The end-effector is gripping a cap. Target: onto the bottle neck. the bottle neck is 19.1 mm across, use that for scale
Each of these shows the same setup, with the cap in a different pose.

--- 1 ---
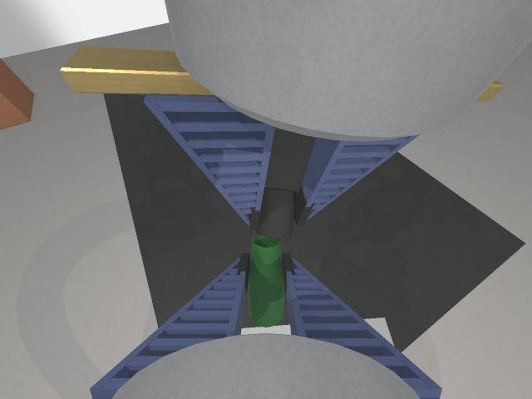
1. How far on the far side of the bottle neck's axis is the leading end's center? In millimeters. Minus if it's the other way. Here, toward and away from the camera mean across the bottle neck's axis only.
1.2
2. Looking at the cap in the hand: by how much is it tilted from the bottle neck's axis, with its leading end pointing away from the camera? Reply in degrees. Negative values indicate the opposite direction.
-15.1
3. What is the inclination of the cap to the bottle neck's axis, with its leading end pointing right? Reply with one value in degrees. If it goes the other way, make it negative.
-5.9

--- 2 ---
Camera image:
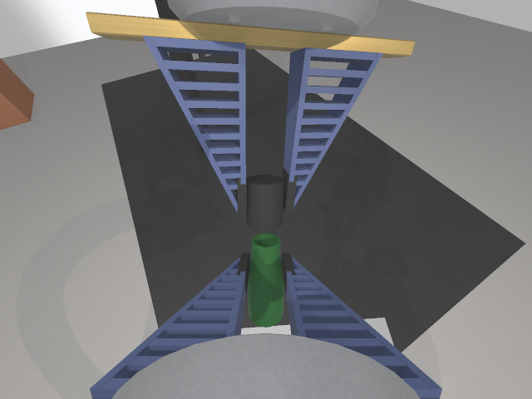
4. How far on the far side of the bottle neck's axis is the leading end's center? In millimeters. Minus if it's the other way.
4.2
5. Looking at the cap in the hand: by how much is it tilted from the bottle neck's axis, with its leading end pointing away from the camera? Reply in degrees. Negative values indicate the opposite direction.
0.0
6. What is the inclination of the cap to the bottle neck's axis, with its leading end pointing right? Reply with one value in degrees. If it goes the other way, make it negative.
0.0
